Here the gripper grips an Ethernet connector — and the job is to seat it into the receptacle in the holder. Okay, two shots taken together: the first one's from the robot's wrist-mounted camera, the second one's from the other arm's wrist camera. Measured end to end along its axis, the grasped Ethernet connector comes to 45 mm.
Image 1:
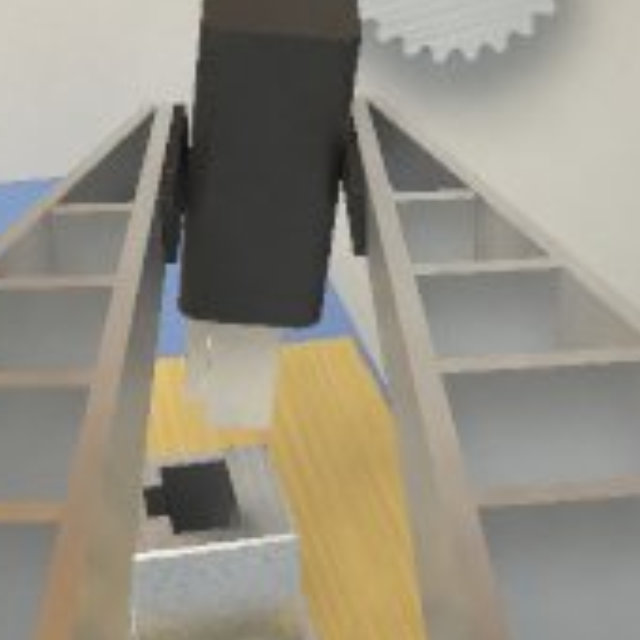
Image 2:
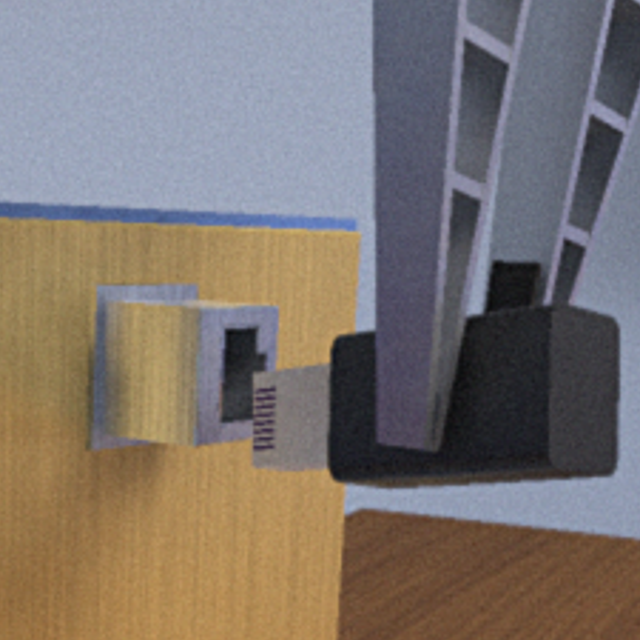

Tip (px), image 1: x=236, y=392
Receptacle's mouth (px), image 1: x=200, y=496
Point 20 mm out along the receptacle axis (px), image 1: x=187, y=325
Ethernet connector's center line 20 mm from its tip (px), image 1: x=254, y=231
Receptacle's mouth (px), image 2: x=239, y=375
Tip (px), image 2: x=269, y=423
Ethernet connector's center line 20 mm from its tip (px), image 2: x=396, y=410
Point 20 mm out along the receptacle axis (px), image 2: x=369, y=388
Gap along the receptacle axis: 9 mm
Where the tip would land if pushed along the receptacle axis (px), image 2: x=213, y=416
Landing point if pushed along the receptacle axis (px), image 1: x=240, y=463
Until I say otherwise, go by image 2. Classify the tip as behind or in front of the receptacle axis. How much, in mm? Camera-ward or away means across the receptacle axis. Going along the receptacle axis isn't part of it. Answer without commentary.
4 mm in front
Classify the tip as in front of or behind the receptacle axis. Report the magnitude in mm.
4 mm in front
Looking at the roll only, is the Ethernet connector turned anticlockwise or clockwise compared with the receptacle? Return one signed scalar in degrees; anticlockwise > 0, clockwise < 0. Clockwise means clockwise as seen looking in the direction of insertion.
-10
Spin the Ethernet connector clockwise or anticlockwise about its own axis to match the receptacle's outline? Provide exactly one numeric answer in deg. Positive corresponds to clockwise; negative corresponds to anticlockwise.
-10
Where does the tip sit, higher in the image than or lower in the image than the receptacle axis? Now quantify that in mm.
6 mm lower
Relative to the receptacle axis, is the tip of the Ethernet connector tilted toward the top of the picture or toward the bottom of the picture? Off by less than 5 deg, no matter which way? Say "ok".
Down
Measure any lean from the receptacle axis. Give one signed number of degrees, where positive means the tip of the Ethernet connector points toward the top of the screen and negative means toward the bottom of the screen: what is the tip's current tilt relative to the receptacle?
-10
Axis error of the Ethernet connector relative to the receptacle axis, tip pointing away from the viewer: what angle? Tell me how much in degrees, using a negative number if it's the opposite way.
7
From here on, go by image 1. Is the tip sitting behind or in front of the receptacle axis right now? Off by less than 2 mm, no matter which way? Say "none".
Behind
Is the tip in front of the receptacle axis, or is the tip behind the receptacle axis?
Behind
